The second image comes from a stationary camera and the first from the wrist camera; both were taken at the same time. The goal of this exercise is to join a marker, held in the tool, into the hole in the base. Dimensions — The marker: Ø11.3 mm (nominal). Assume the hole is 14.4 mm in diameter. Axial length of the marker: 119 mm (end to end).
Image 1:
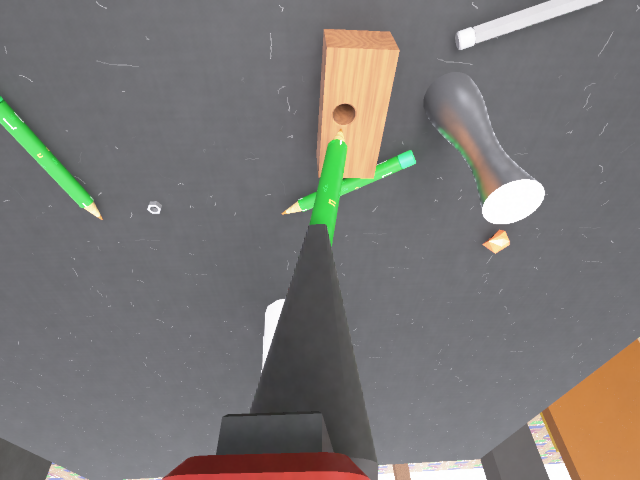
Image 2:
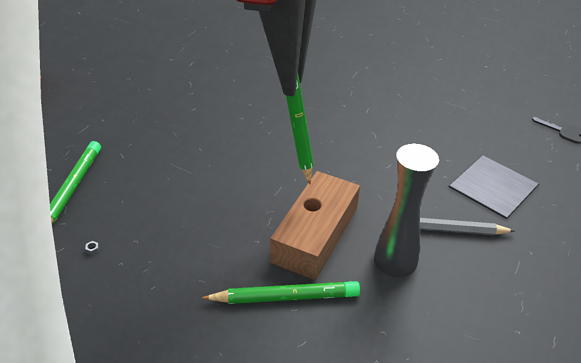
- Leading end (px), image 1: (341, 129)
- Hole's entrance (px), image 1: (344, 115)
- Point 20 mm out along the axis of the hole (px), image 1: (347, 132)
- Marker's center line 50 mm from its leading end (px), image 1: (330, 183)
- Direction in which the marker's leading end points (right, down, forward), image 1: [0.14, -0.73, 0.67]
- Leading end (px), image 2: (309, 184)
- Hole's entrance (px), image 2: (312, 204)
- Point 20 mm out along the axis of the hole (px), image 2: (313, 186)
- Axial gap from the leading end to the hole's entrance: 19.7 mm
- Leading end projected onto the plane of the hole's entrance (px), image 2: (308, 201)
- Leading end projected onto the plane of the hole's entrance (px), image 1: (338, 112)
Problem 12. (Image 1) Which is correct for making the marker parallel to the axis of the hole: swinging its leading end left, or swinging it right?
Left
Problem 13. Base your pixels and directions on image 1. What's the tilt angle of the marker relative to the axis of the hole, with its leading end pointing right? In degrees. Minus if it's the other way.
11.1
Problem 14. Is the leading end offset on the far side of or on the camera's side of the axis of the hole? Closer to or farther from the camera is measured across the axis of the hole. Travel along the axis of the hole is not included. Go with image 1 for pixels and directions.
Camera's side
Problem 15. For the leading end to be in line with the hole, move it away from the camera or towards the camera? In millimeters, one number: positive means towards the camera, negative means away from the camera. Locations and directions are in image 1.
-2.7
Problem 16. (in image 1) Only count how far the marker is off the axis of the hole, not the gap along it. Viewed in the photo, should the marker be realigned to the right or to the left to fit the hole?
Right
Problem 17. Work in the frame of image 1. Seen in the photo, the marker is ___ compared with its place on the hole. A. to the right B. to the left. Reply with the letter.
B
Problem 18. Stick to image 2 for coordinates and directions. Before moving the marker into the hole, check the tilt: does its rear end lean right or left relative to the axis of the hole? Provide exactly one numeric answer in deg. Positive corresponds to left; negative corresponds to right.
10.8
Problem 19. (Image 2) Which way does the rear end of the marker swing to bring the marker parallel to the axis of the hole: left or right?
Right
